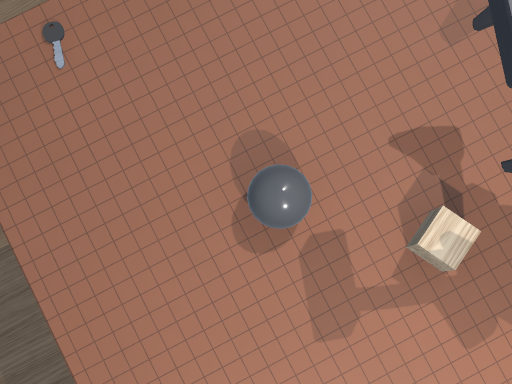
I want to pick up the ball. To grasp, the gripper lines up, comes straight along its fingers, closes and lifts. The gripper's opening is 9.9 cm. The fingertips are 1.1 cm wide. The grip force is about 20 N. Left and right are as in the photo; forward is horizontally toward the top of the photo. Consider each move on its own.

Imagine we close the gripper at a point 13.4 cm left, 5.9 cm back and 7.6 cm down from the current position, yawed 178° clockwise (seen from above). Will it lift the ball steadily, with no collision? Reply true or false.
false

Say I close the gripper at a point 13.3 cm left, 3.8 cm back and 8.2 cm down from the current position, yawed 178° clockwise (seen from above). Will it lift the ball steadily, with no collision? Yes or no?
No

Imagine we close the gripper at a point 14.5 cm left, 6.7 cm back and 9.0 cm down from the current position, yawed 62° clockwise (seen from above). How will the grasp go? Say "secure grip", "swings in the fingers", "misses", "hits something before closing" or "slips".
secure grip

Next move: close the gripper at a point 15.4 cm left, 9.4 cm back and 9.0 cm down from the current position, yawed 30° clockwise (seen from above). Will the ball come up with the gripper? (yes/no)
no

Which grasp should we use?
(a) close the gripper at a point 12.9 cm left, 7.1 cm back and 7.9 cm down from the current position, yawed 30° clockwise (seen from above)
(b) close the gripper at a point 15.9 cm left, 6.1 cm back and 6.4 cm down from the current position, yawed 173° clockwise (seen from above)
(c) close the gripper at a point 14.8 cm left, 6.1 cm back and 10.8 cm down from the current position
(c)

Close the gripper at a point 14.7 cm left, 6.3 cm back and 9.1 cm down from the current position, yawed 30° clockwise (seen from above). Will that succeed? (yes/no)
yes
